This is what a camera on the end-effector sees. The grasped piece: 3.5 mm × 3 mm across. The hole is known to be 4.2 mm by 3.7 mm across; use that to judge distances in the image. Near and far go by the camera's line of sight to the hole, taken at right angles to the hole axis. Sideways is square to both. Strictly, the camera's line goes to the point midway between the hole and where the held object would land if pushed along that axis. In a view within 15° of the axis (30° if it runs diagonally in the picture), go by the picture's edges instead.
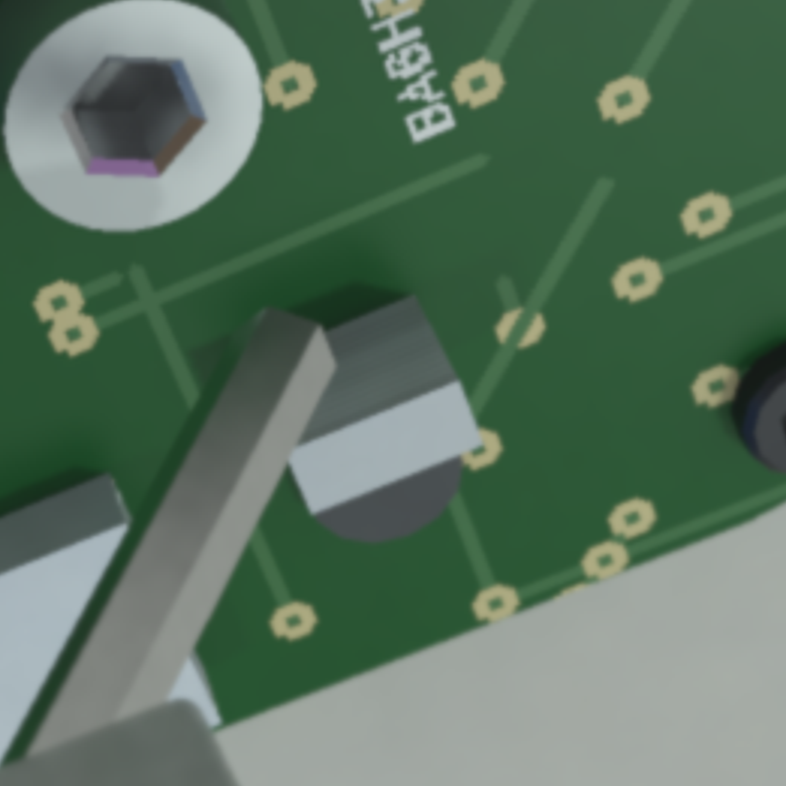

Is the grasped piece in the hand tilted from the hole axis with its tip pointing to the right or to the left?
right
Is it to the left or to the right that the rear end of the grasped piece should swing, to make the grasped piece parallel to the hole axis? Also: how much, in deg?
33° right
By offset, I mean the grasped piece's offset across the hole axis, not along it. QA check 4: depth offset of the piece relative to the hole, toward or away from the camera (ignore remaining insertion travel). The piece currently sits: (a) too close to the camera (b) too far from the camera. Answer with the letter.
b
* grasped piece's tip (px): [287, 343]
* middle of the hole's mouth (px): [133, 117]
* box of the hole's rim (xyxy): [75, 67, 191, 166]
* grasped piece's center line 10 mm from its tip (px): [179, 549]
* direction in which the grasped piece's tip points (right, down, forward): [0.45, -0.66, 0.59]
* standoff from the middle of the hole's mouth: 8.6 mm
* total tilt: 33°
